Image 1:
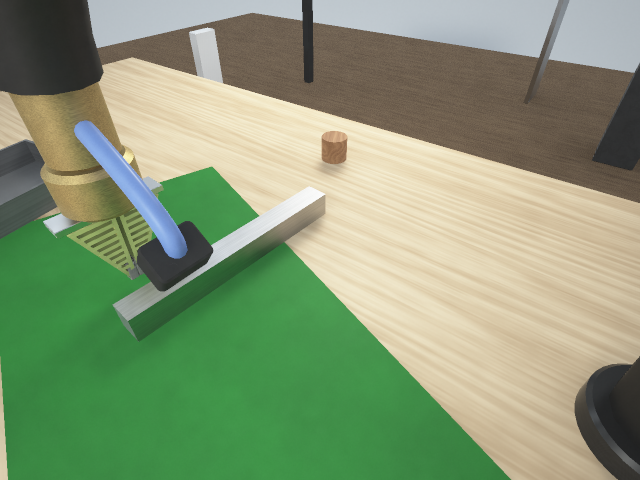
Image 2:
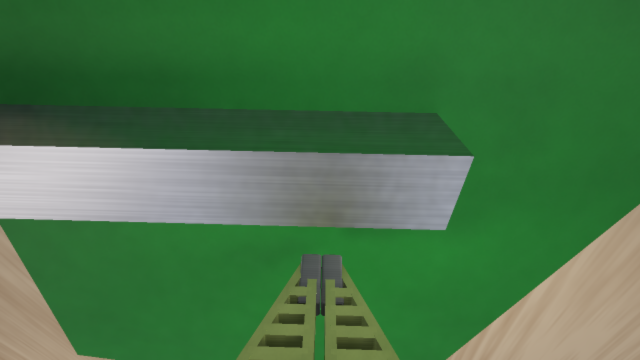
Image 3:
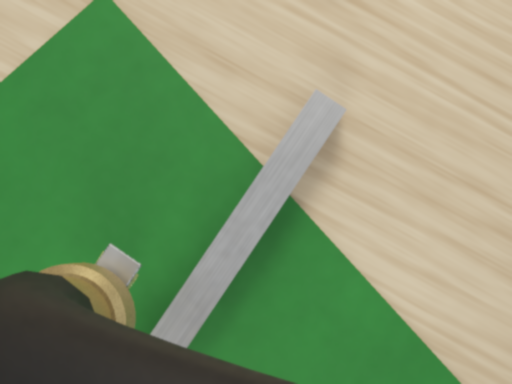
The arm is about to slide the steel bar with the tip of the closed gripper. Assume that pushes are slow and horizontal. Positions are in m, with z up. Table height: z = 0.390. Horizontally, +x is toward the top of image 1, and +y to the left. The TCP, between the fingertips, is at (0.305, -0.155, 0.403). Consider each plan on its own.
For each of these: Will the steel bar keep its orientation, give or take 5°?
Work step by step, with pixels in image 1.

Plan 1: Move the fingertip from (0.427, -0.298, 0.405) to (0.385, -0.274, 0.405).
Center of mass: (238, 250)
Path: (294, 198) to (270, 220)
The line of the push goes through the center of mass.
That leaves almost no lever to turn it.
Answer: Yes.

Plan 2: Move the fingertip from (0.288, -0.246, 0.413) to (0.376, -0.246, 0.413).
Center of mass: (238, 250)
Path: (228, 278) to (243, 220)
The line of the push goes through the center of mass.
That leaves almost no lever to turn it.
Answer: Yes.

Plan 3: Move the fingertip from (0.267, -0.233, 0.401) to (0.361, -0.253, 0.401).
Center of mass: (238, 250)
Path: (211, 305) to (249, 237)
Looking along the push, its line passes 0.002 m right of the center of mass.
That leaves almost no lever to turn it.
Answer: Yes.

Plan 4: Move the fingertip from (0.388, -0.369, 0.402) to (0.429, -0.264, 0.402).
Center of mass: (238, 250)
Path: (355, 220) to (266, 200)
Looking along the push, its line passes 0.094 m right of the center of mass.
Pushing on the right turns it counterclockwise.
Answer: No.

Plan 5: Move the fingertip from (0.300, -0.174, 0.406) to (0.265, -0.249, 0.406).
Center of mass: (238, 250)
Path: (155, 275) to (228, 304)
Looking along the push, its line passes 0.063 m right of the center of mass.
Pushing on the right turns it counterclockwise.
Answer: No.
